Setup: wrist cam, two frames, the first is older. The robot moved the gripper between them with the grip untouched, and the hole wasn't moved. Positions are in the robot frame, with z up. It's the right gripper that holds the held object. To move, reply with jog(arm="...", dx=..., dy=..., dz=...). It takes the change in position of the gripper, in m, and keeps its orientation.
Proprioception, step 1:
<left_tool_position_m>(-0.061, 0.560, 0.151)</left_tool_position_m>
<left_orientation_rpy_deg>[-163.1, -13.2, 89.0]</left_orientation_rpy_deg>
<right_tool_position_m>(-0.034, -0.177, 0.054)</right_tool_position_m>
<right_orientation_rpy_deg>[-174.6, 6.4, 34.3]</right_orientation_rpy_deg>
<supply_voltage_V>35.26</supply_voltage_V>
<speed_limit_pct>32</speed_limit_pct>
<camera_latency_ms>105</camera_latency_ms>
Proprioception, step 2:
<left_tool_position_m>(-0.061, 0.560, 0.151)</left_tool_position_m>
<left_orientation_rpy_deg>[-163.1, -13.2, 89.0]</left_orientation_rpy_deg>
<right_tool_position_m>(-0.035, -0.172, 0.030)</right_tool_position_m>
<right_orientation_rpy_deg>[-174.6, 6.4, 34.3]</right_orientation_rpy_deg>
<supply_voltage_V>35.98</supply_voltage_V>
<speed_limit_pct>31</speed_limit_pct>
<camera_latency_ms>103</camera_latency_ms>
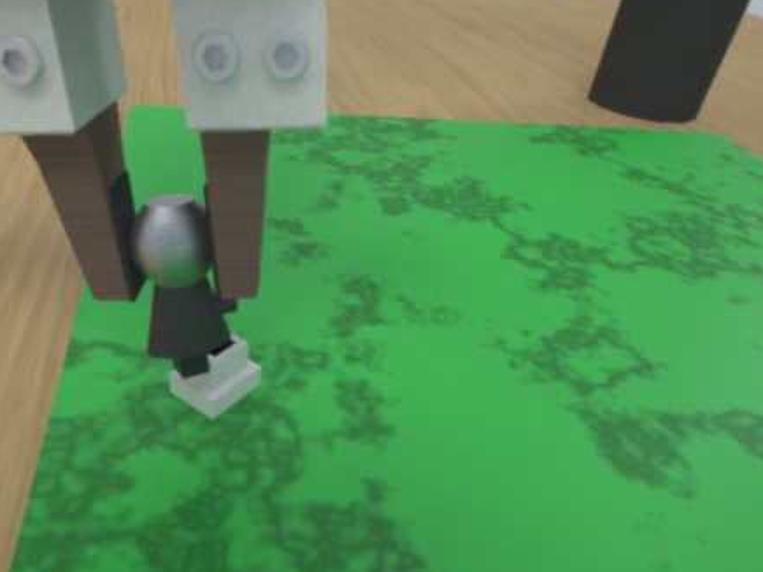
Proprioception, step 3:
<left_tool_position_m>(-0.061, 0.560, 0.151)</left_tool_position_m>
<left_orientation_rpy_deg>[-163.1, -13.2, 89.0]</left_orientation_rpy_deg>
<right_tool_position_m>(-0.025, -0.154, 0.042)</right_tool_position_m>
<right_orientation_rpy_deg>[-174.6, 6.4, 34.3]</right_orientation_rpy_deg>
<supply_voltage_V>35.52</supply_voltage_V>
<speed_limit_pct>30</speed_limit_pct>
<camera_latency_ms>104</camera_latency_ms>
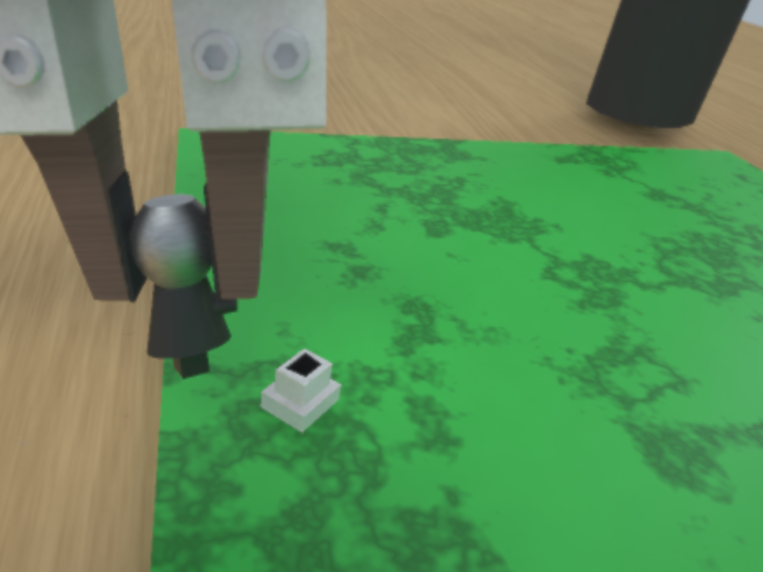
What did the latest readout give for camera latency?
104 ms
